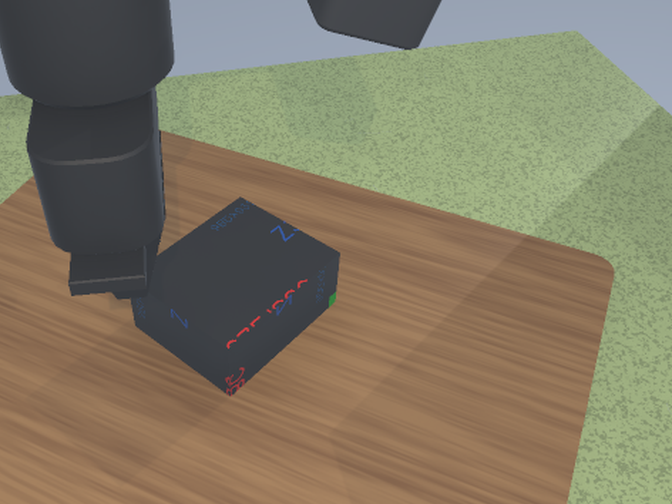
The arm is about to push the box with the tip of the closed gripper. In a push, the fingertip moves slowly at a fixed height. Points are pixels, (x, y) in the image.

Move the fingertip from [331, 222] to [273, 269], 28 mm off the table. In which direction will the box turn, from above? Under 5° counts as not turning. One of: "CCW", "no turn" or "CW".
CW
